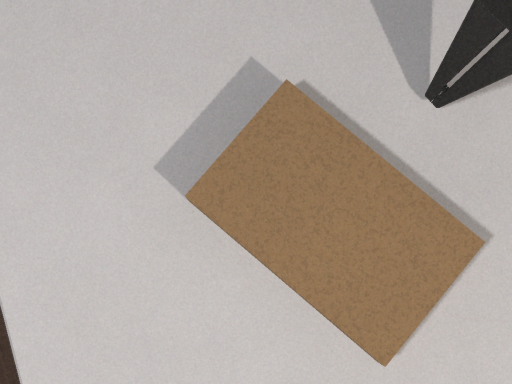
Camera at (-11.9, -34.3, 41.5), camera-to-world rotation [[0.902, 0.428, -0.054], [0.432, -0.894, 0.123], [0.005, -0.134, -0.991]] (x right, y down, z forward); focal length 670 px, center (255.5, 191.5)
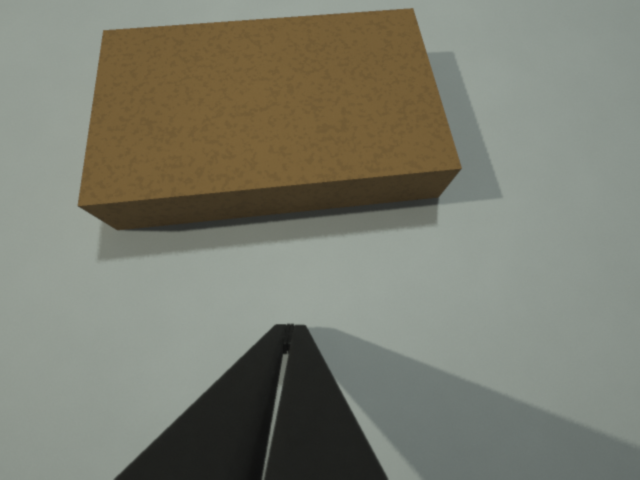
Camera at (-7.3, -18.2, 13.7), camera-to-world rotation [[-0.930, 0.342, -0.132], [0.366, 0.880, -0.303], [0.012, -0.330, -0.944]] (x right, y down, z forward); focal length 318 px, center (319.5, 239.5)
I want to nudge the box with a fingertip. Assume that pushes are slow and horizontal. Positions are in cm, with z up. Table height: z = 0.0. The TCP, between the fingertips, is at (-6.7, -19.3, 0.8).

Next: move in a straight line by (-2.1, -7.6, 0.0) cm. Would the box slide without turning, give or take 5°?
Yes.
